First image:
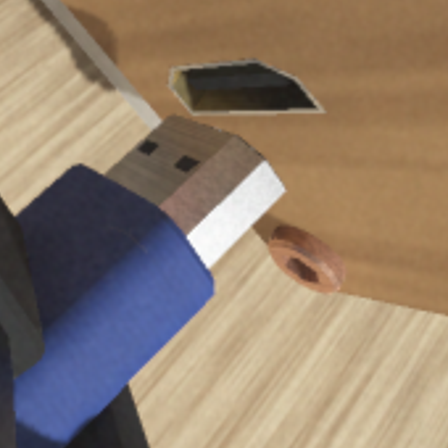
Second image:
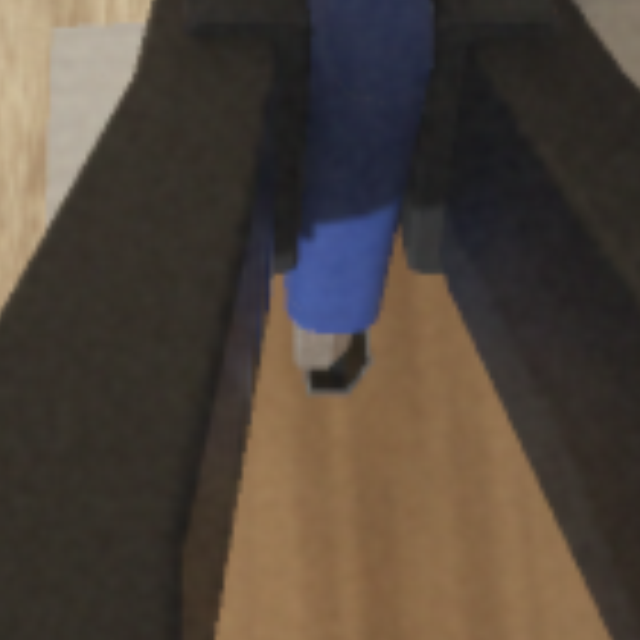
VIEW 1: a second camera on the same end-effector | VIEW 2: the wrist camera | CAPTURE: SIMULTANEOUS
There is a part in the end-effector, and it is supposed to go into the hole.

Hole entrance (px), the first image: (231, 88)
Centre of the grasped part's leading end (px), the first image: (218, 144)
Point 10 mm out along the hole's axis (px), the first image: (175, 179)
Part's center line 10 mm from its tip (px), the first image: (131, 225)
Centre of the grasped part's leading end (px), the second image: (318, 296)
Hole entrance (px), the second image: (334, 308)
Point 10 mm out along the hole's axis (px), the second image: (333, 273)
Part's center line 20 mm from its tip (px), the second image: (338, 152)
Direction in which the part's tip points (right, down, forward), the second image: [0.00, 0.65, 0.76]
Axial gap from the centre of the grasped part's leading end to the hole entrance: 5.0 mm
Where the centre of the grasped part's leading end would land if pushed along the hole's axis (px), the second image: (319, 312)
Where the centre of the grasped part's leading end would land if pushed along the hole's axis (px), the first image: (244, 100)

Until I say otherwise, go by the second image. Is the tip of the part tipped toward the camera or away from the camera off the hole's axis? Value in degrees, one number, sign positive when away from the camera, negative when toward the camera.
-15

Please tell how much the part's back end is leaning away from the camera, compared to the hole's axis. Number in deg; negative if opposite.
15

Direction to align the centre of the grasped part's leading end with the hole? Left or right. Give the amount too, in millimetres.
1.4 mm right

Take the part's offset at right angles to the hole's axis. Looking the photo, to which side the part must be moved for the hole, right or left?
Right

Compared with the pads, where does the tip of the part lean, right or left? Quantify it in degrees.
0°

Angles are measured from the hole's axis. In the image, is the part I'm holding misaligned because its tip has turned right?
No

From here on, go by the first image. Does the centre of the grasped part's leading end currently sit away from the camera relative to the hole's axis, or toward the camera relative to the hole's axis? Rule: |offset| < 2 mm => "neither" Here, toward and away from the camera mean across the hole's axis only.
neither

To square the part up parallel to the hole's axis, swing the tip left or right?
Left

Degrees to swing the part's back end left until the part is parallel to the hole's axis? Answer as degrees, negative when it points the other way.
-13
